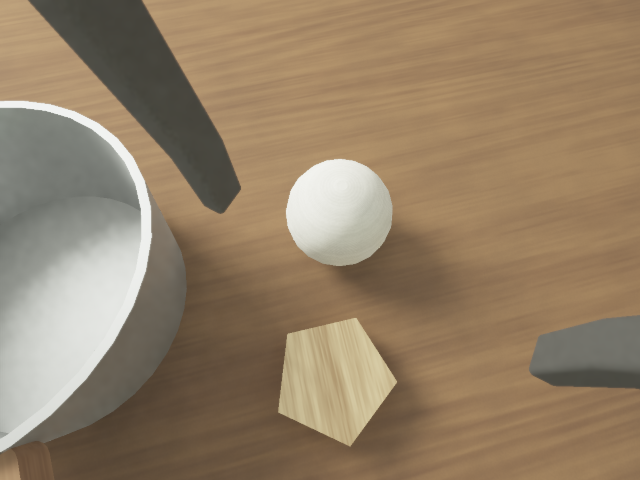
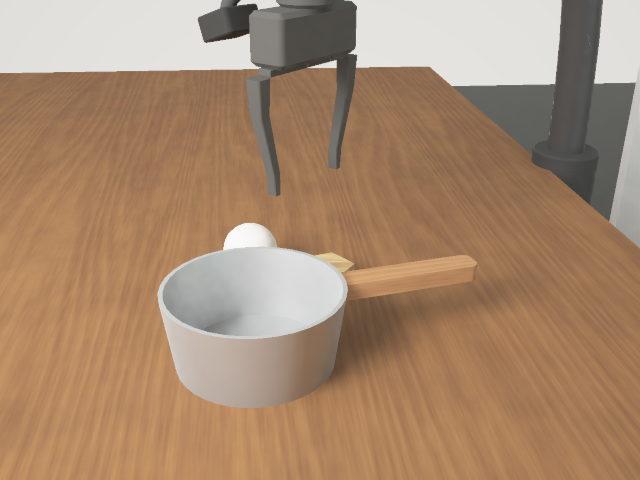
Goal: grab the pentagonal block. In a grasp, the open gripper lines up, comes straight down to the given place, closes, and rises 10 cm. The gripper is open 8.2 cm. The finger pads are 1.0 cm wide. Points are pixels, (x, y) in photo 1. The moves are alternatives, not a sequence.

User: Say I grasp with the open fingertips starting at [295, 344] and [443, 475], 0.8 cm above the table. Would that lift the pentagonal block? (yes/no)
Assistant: no

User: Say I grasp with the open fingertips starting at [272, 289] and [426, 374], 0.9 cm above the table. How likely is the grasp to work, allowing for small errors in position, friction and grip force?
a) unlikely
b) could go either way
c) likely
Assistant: a

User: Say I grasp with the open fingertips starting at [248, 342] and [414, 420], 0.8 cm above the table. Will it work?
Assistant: Yes

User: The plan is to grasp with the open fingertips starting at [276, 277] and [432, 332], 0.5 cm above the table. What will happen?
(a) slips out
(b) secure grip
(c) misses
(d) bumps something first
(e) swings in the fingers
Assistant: c

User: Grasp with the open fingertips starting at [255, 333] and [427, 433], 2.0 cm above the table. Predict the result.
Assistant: The fingers miss it, and close on air.
